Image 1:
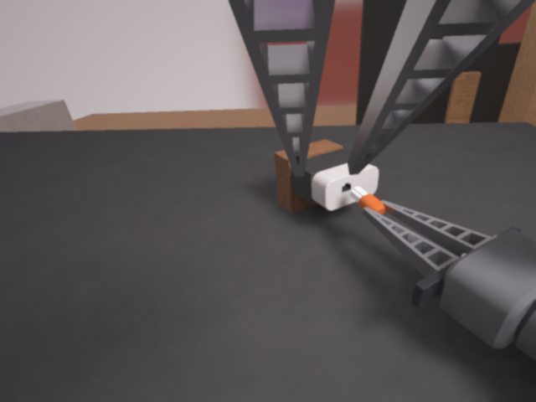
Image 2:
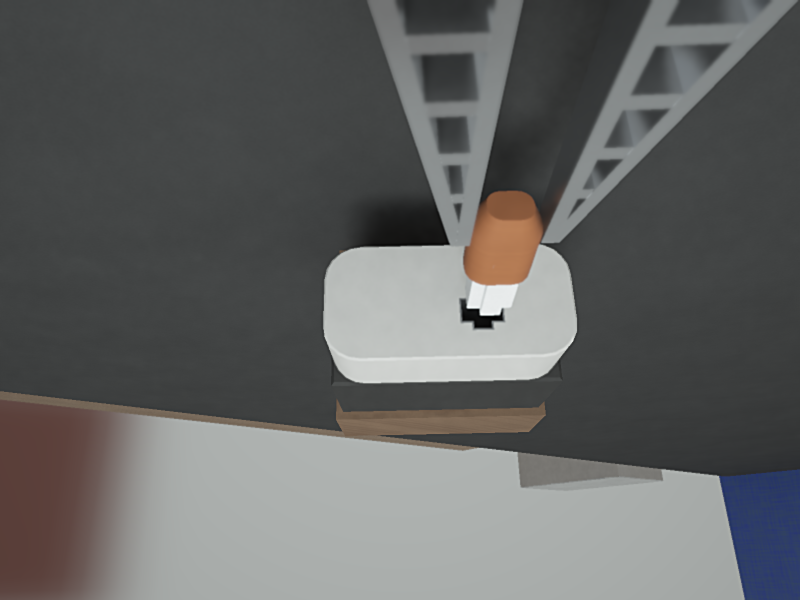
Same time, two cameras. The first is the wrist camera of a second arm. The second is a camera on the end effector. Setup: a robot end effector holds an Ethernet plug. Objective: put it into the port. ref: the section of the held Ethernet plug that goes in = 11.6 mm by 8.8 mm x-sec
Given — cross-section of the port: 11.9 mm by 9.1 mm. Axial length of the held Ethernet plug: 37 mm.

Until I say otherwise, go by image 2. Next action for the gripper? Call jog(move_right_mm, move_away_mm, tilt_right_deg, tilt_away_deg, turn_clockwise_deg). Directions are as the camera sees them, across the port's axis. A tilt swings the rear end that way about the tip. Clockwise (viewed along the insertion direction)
jog(-0.5, 1.2, 2, -10, 1)
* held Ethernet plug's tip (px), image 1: (354,191)
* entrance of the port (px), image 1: (346,188)
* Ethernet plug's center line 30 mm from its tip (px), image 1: (375,208)
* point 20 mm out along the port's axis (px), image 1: (359,195)
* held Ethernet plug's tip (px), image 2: (487,297)
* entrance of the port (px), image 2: (481,310)
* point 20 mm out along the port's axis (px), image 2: (490,281)
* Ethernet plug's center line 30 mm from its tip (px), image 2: (505,226)
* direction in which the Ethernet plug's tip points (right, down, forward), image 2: [-0.02, 0.53, 0.85]
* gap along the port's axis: 12.6 mm
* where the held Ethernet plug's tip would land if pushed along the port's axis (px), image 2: (482,314)
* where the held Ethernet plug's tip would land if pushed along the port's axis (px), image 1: (346,186)
